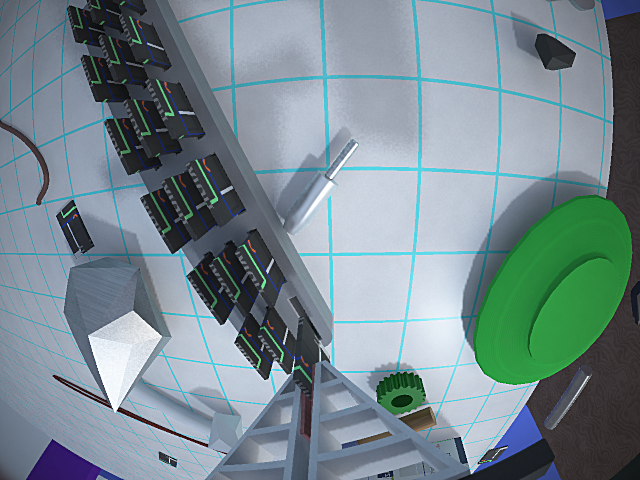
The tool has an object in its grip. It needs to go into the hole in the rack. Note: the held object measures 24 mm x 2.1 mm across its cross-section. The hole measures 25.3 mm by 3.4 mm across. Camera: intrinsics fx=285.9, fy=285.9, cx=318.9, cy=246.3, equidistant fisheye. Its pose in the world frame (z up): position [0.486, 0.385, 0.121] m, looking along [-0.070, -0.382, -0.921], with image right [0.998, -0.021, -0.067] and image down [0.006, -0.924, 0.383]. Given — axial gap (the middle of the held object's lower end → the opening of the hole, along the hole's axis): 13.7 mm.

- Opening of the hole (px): (305, 320)
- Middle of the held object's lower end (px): (315, 337)
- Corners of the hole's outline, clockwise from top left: (288, 299), (295, 297), (321, 338), (314, 340)
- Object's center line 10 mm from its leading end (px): (314, 354)
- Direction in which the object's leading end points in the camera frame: [0.00, -0.39, 0.92]
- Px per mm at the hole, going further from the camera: 1.7
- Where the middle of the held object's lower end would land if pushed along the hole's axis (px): (317, 317)

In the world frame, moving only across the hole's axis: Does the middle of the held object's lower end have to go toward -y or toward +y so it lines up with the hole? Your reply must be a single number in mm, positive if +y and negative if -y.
-1.6

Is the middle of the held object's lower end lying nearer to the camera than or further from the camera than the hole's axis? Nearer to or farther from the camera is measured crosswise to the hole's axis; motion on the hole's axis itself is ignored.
Nearer

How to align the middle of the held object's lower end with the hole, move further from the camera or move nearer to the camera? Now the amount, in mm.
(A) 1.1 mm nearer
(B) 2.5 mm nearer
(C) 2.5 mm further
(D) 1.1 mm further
C

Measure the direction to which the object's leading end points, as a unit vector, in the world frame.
[-0.07, 0.00, -1.00]

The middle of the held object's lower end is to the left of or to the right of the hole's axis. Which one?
Right

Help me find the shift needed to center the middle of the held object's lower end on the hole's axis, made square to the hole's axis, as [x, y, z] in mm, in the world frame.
[-5.5, -1.6, 0.0]

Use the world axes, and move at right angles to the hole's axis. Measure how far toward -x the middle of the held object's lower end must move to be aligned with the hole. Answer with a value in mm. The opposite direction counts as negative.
5.5

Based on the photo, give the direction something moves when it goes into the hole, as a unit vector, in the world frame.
[0.00, 0.00, -1.00]

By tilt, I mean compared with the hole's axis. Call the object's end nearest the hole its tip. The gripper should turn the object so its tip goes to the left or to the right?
So the tip goes to the right.

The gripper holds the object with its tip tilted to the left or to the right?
The tip is tilted to the left.
